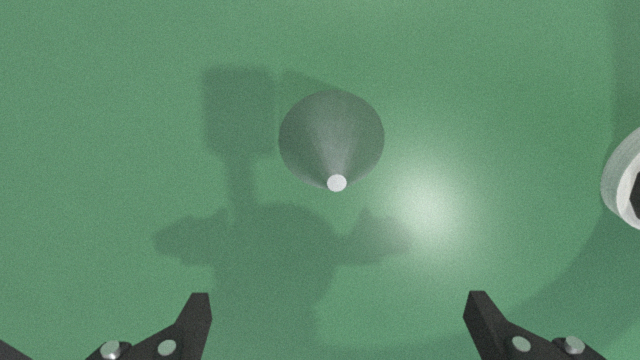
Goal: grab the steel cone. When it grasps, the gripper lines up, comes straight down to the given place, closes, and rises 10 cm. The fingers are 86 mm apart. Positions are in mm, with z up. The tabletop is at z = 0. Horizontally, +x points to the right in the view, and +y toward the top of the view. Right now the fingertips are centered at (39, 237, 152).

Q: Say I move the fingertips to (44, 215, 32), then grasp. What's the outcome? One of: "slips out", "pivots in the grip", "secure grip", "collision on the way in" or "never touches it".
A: slips out
